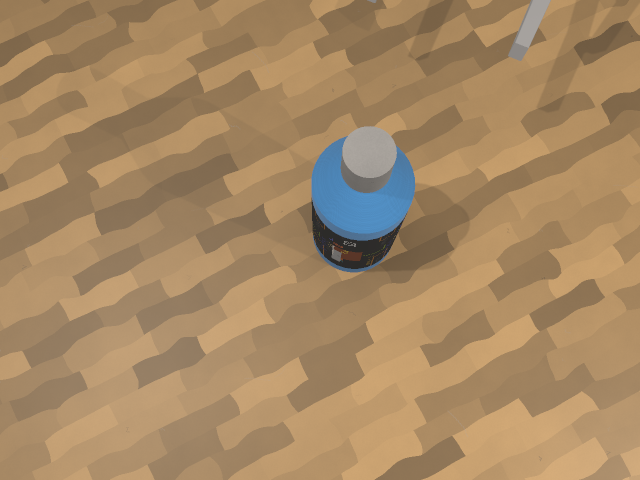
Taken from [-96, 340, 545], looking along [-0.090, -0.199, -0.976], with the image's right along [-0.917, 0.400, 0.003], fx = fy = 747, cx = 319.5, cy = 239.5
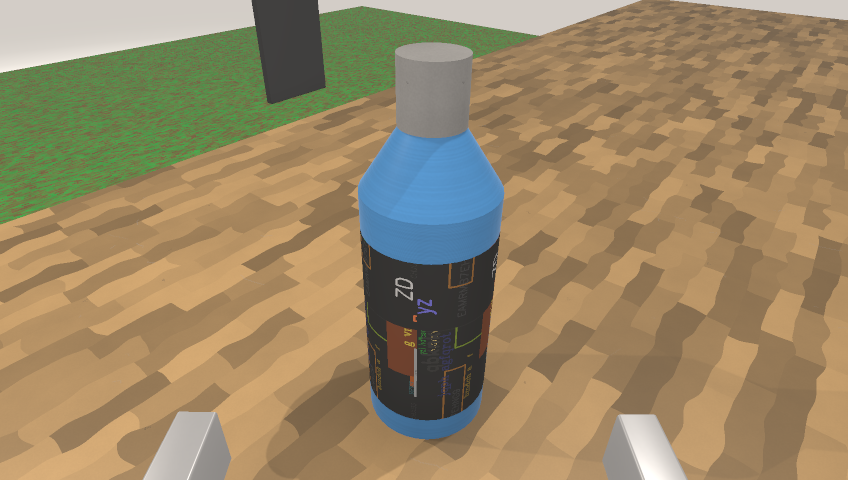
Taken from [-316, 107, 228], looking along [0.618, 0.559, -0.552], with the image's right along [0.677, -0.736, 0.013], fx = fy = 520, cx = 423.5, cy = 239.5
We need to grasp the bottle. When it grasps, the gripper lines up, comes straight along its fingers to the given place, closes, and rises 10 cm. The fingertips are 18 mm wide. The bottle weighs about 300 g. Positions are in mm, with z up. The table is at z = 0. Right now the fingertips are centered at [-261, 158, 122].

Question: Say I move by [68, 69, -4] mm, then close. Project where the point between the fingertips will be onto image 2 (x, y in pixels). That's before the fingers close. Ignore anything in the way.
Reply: [408, 229]

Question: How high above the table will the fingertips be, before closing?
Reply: 118 mm

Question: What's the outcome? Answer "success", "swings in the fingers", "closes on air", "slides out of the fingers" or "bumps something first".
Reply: slides out of the fingers
